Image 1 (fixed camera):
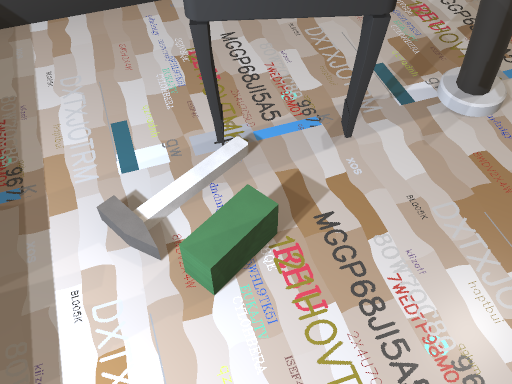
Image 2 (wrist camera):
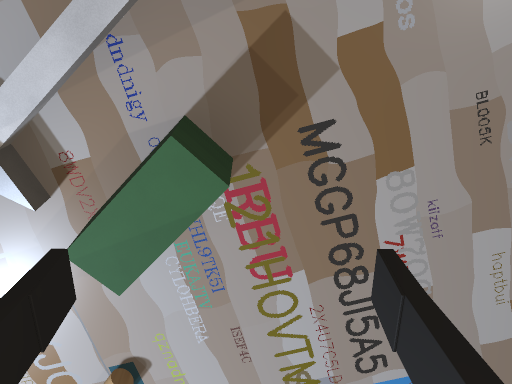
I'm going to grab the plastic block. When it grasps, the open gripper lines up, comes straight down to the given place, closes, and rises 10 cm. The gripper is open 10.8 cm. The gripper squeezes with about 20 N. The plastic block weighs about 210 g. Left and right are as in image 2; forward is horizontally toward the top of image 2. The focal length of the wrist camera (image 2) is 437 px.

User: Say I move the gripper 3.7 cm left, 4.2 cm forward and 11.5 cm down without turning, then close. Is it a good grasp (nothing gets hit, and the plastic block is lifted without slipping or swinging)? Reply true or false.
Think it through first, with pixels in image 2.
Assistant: Open fingertips: (72, 99) and (264, 100)
Their height above the table: 3.8 cm
Way in: clear.
Between the pads: nothing. They close 0.6 cm to the side of it.
Answer: false

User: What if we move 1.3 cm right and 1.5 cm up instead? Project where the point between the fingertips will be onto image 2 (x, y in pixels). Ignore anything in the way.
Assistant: (260, 300)

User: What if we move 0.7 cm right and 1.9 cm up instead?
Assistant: (240, 307)

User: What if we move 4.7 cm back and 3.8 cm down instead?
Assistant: (231, 314)

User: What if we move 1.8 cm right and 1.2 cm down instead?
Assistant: (271, 256)
